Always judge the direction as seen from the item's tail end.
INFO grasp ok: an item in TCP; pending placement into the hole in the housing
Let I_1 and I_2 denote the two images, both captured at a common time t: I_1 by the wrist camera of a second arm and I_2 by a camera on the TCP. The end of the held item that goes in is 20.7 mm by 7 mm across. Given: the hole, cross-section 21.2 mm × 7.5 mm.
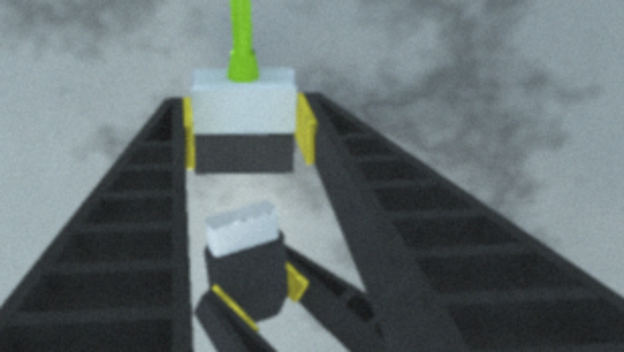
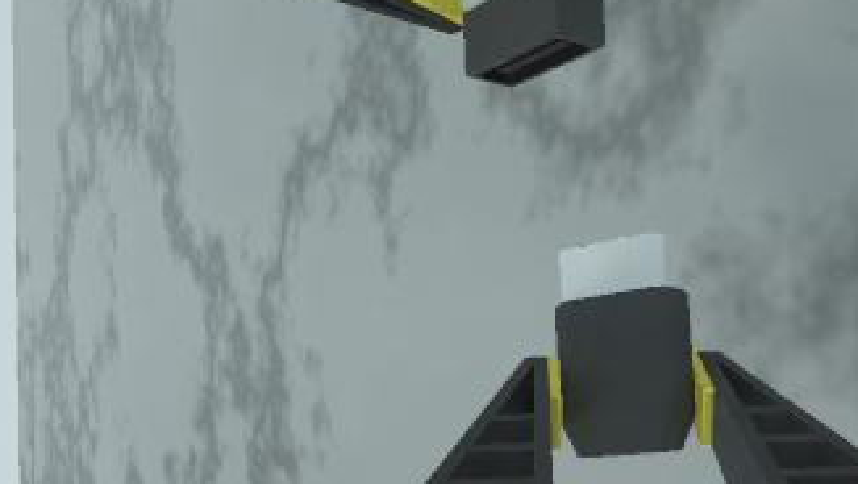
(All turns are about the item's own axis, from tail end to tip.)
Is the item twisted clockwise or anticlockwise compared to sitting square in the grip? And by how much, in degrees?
29 deg anticlockwise
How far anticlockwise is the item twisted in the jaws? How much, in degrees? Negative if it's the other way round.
29
